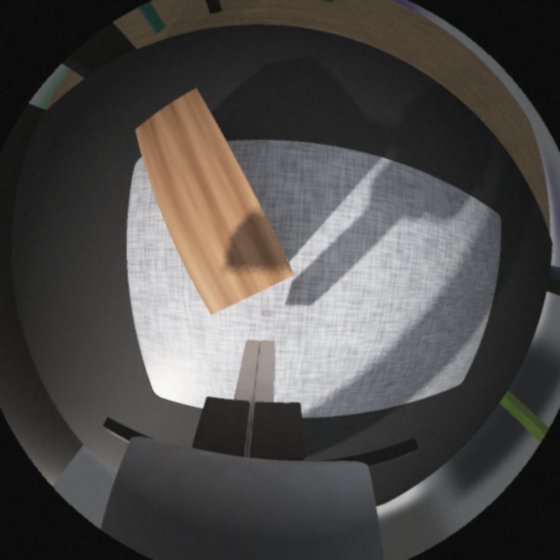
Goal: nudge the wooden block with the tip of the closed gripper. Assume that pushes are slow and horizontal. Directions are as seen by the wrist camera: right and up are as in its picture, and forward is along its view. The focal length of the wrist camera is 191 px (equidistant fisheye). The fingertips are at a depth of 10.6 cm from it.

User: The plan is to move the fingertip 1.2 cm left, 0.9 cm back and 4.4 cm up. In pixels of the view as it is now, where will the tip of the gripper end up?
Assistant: (234, 268)

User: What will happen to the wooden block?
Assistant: It slides along with almost no turn.
